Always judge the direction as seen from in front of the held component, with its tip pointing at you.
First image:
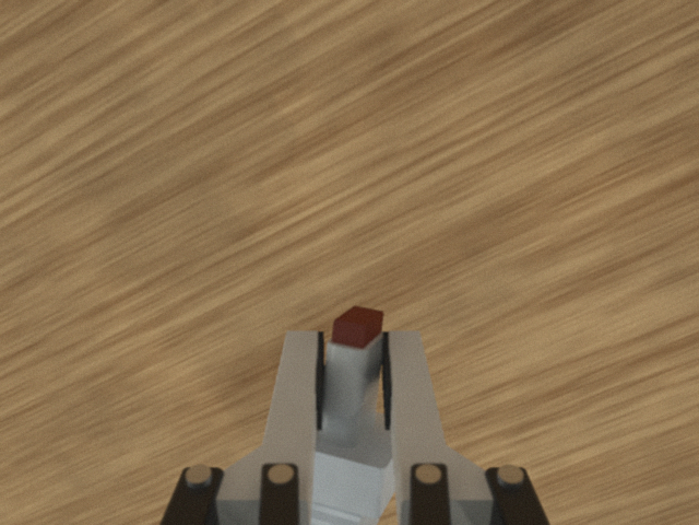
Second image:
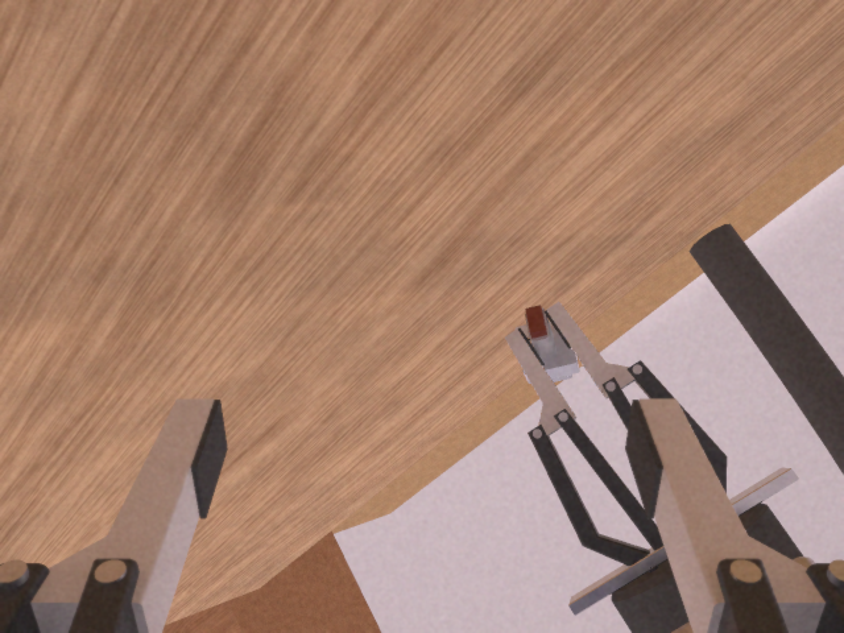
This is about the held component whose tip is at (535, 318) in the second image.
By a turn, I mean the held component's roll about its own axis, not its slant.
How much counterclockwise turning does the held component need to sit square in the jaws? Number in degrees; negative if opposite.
19
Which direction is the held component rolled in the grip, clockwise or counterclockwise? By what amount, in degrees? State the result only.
clockwise, 19°
